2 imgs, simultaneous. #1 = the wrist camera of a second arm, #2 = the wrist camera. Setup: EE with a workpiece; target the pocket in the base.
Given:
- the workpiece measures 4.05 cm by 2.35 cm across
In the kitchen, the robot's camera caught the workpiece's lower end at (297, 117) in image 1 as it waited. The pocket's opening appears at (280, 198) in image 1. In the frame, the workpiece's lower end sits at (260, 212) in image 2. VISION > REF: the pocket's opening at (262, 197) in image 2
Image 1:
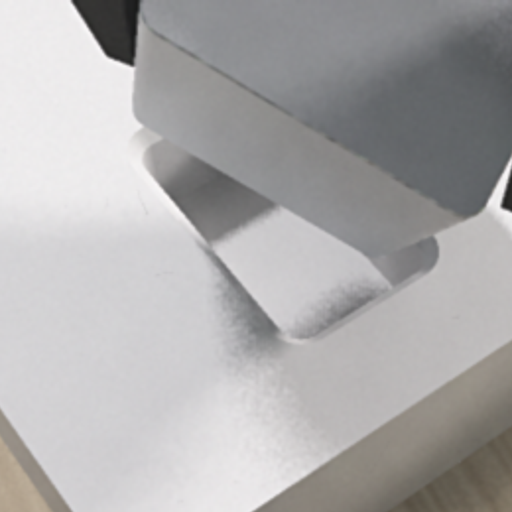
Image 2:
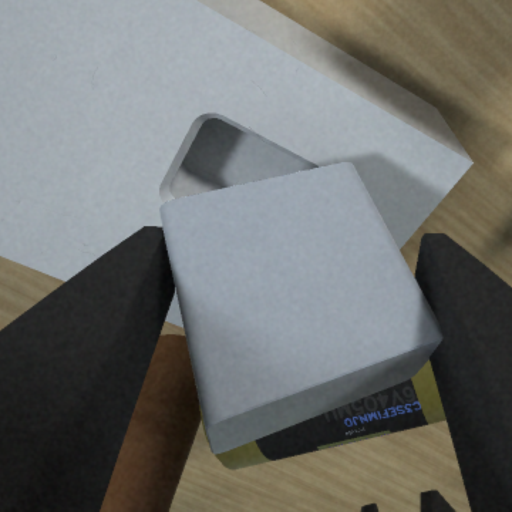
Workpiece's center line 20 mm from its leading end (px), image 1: (325, 77)
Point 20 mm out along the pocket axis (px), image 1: (279, 99)
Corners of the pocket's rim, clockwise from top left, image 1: (131, 145), (266, 74), (435, 254), (295, 340)
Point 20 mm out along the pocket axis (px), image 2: (255, 248)
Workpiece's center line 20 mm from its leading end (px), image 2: (291, 295)
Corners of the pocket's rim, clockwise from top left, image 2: (206, 116), (362, 197), (310, 266), (163, 198)
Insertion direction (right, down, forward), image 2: [-0.01, -0.47, 0.88]
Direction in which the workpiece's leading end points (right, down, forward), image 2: [-0.35, -0.74, 0.57]
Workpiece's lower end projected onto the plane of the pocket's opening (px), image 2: (265, 182)
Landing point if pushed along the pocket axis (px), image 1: (296, 180)

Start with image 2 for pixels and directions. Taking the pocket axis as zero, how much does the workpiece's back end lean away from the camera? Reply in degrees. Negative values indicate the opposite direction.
20

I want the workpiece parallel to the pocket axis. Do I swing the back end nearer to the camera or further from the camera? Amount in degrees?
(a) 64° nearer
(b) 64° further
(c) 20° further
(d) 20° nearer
d

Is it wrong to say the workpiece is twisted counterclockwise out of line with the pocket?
No

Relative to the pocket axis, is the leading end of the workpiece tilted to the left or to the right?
Left

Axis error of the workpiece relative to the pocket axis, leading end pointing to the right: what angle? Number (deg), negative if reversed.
-24

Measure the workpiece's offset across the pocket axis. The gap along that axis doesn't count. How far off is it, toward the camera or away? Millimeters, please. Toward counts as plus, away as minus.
+4.2 mm

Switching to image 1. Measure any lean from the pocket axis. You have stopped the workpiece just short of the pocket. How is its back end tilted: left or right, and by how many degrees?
Right, 9°

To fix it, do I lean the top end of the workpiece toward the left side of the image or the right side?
Left side
